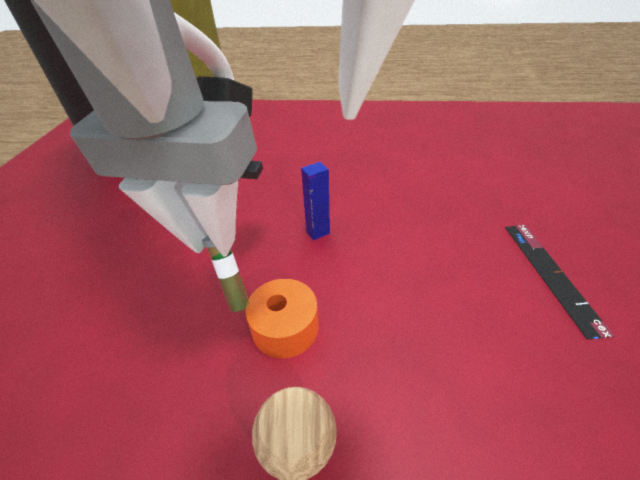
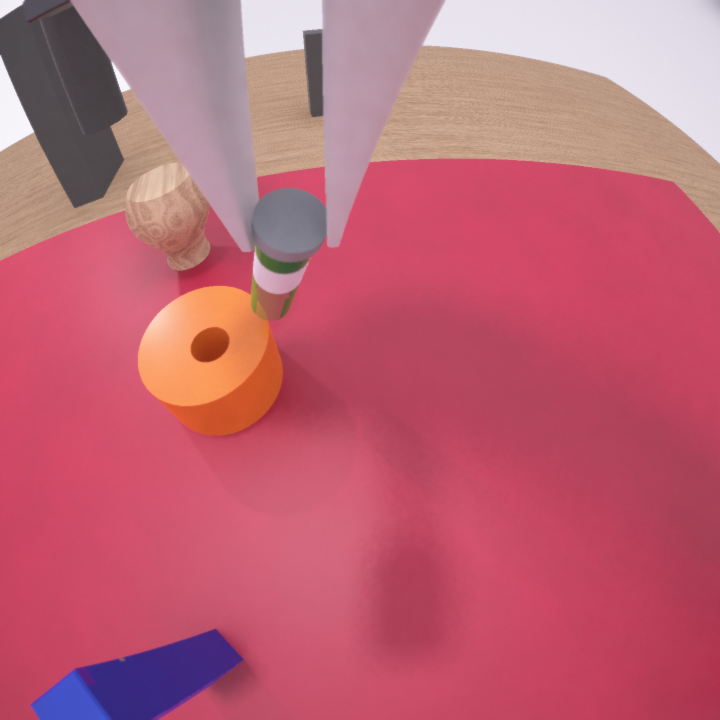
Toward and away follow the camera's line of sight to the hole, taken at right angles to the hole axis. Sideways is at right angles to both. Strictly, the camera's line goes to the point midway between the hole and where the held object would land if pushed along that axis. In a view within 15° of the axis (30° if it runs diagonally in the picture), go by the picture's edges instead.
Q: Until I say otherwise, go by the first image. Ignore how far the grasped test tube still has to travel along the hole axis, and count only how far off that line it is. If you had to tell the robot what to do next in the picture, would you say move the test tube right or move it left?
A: I'd say move it right.
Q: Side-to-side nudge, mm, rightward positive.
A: 29 mm
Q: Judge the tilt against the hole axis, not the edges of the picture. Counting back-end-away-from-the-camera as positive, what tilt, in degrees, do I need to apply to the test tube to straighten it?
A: -26 degrees
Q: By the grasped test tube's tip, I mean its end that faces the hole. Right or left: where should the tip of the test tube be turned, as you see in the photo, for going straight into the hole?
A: left
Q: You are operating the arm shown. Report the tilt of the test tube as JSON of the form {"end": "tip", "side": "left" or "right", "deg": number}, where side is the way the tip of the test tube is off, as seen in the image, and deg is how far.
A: {"end": "tip", "side": "right", "deg": 4}
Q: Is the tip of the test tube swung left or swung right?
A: It's swung right.
